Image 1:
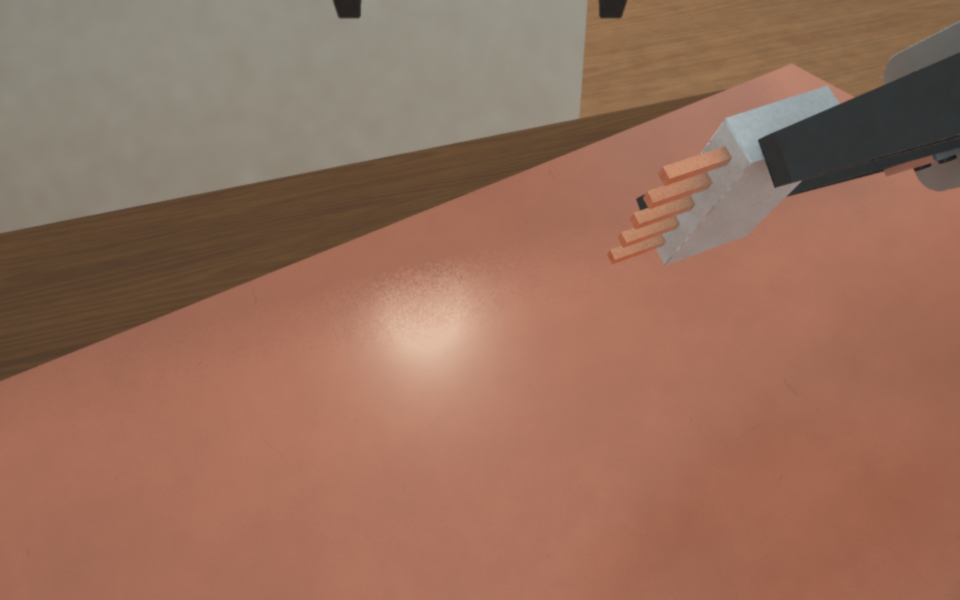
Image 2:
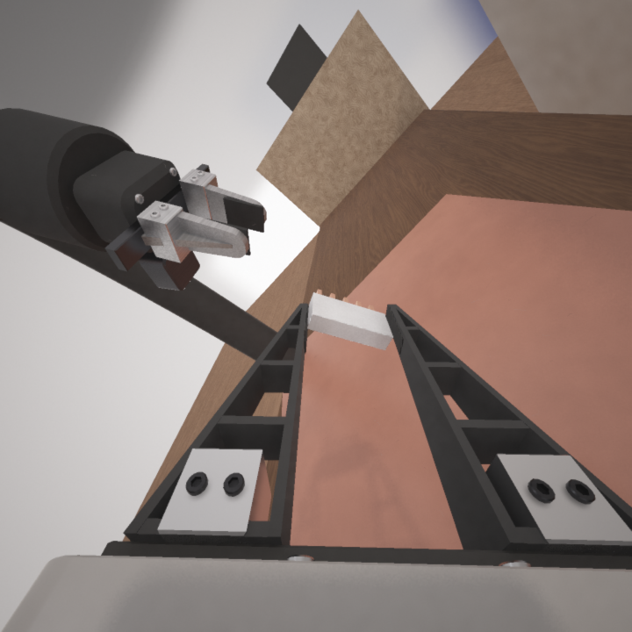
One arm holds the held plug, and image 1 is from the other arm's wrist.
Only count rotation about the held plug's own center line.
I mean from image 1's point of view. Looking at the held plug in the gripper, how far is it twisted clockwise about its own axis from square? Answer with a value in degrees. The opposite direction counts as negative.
-18

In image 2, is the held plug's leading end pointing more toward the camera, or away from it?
away
